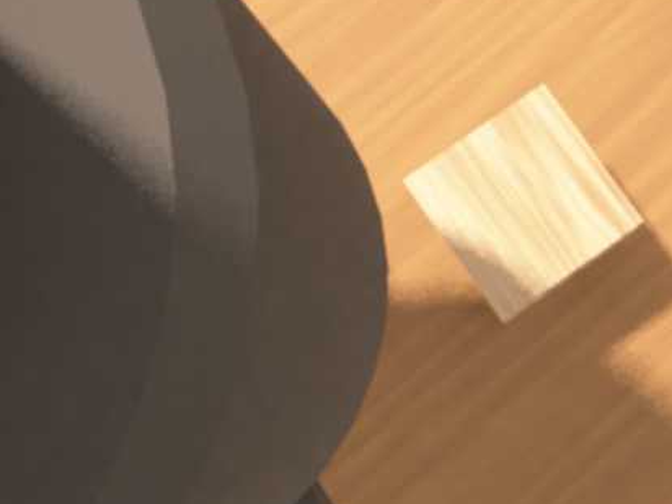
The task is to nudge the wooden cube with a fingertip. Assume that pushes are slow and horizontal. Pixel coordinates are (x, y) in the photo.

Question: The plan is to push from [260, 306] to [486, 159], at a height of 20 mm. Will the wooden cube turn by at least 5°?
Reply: Yes.
